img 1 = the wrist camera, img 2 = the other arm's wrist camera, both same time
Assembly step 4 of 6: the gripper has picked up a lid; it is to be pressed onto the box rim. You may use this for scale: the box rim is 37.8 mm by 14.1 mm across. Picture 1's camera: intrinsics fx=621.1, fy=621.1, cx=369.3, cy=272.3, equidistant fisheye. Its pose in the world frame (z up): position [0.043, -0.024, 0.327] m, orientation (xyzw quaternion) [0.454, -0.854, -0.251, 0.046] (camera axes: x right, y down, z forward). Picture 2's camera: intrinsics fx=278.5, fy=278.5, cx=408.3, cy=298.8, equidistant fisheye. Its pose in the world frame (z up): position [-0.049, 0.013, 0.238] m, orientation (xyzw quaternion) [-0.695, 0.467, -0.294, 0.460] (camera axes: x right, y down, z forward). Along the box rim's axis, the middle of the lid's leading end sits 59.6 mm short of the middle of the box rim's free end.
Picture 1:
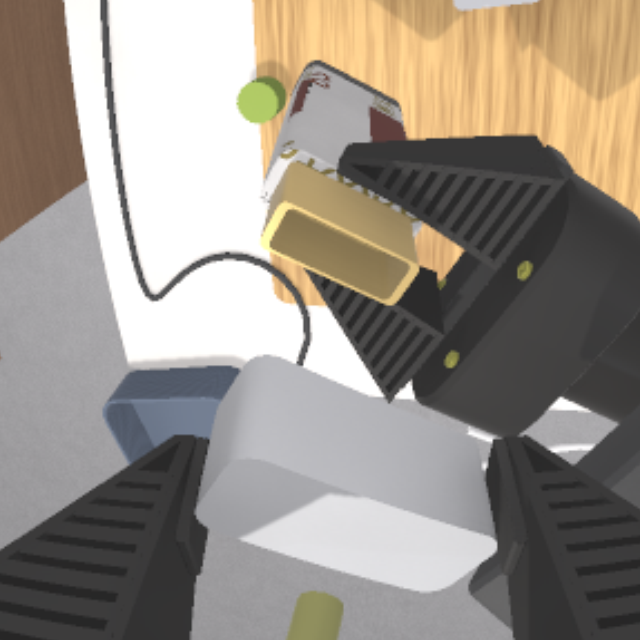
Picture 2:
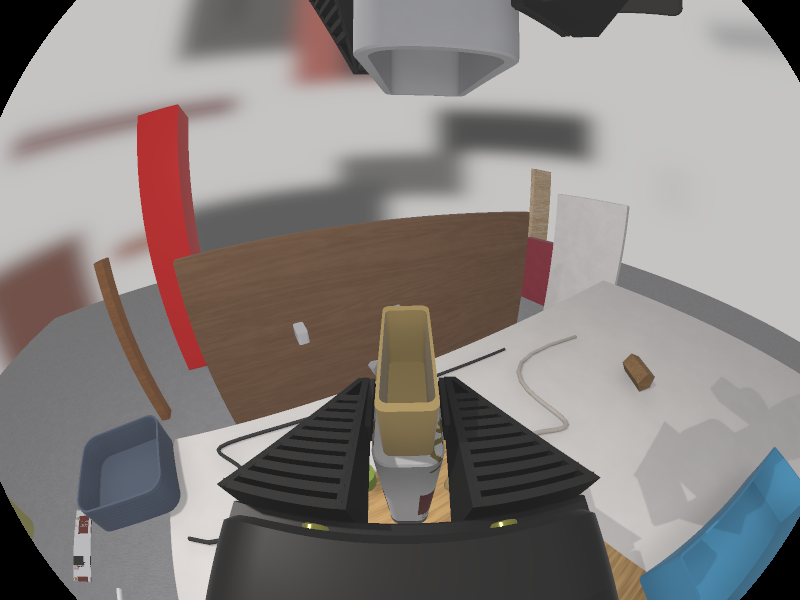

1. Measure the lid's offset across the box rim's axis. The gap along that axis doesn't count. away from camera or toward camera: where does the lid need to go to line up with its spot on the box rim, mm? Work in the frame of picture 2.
away from camera, 0.8 mm

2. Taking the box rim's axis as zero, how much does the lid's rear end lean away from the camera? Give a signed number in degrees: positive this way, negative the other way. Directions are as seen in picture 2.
0

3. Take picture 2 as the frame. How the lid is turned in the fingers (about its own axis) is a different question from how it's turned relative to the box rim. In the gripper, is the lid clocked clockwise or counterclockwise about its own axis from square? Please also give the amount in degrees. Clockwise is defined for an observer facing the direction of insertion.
30 degrees clockwise

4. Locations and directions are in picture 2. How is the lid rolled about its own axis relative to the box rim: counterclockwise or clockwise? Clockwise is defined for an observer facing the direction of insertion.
clockwise
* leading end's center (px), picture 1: (351, 434)
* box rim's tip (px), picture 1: (340, 256)
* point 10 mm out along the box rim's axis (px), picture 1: (339, 279)
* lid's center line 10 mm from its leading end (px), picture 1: (351, 483)
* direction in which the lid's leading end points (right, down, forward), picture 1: [-0.02, -0.54, 0.84]
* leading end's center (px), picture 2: (429, 80)
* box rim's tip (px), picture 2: (406, 349)
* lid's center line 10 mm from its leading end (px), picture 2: (429, 29)
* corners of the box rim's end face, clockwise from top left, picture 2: (382, 306), (428, 305), (440, 410), (373, 411)
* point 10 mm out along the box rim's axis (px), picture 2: (405, 318)
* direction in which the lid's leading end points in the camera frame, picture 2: [0.00, 0.82, 0.57]
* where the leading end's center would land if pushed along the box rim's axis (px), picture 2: (423, 351)
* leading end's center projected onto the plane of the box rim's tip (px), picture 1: (352, 244)
